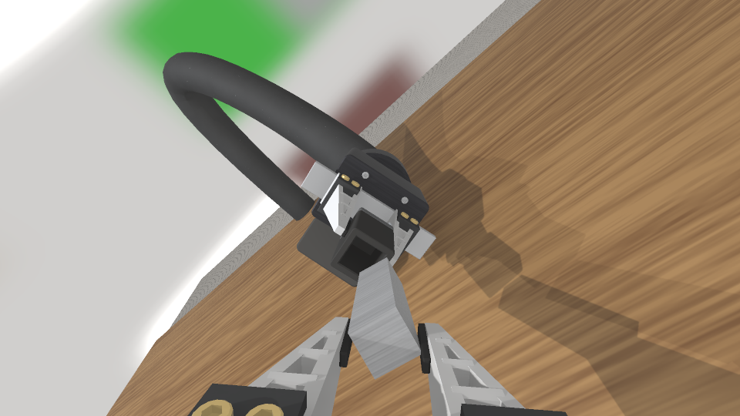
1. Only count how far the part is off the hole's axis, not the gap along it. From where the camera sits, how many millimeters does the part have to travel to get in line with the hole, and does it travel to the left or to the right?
10 mm, to the left
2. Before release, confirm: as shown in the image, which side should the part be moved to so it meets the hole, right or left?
Left
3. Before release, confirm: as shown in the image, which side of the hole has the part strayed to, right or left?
Right
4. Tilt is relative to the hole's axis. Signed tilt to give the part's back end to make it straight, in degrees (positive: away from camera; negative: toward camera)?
+13°
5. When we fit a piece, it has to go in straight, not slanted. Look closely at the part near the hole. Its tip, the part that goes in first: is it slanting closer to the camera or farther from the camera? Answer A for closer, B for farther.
B
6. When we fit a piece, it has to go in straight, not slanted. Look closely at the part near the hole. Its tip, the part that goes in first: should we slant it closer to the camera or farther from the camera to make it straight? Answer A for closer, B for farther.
A
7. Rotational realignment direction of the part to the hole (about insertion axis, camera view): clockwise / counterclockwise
counterclockwise
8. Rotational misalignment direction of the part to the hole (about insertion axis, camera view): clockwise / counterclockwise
clockwise
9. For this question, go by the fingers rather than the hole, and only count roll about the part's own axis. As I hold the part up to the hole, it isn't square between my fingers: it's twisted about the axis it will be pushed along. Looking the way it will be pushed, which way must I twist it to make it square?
Clockwise
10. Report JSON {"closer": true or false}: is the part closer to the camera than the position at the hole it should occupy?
{"closer": false}
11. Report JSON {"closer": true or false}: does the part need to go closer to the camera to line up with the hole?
{"closer": true}
